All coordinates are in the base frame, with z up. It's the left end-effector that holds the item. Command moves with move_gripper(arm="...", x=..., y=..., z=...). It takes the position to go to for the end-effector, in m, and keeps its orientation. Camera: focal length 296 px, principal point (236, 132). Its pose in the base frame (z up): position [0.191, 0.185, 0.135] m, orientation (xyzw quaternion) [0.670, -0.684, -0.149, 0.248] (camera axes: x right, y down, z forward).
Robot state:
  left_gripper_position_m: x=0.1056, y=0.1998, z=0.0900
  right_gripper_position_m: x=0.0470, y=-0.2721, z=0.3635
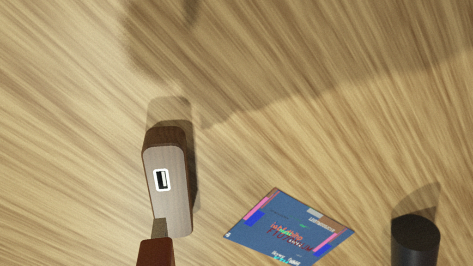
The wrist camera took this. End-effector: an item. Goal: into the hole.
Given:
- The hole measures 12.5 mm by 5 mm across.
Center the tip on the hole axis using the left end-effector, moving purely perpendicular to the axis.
move_gripper(arm="left", x=0.0939, y=0.2037, z=0.0900)
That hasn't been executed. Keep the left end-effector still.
move_gripper(arm="left", x=0.1056, y=0.1998, z=0.0900)
